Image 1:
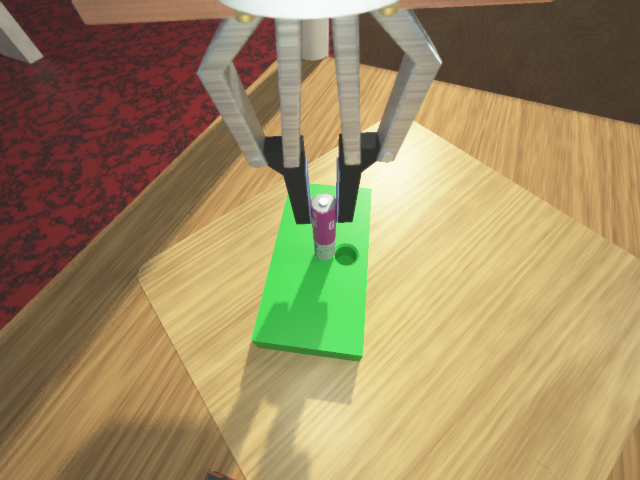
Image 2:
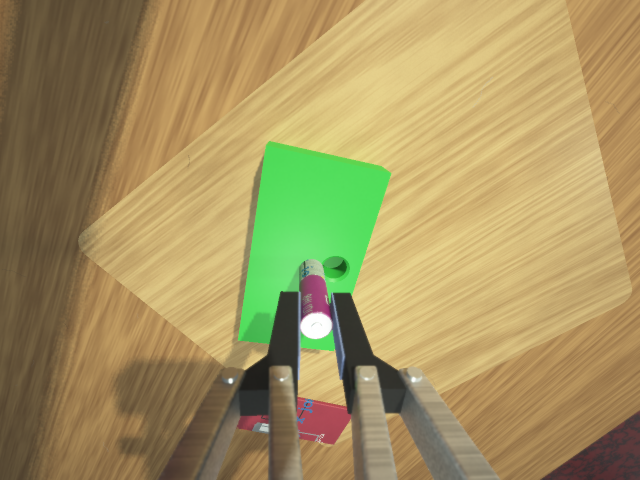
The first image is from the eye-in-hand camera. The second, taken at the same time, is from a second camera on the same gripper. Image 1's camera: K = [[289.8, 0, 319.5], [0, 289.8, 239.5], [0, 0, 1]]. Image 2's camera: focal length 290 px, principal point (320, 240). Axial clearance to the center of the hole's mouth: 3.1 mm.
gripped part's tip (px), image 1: (324, 251)
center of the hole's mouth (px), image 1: (345, 254)
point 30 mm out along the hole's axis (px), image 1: (348, 230)
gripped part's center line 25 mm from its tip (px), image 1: (324, 229)
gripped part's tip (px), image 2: (311, 269)
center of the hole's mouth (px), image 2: (334, 269)
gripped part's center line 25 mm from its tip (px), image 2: (313, 293)
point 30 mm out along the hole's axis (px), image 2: (341, 299)
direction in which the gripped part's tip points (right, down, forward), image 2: [-0.07, -0.38, 0.92]
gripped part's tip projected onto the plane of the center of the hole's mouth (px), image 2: (310, 267)
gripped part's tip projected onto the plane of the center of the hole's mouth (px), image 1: (324, 253)
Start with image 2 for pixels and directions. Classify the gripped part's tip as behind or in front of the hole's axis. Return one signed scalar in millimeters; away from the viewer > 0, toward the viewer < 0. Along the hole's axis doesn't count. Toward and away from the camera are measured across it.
-4.2
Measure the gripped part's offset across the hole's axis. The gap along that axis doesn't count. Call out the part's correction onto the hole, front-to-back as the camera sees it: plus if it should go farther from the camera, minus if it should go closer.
+4.2 mm
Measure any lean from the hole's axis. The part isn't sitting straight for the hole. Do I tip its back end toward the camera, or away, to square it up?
Away
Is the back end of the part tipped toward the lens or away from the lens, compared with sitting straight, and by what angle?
Toward the lens, 2.2°
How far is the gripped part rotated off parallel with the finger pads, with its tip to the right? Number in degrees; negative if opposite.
-0.6
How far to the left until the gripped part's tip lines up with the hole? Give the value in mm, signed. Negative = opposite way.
-13.8
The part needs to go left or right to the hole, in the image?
Right
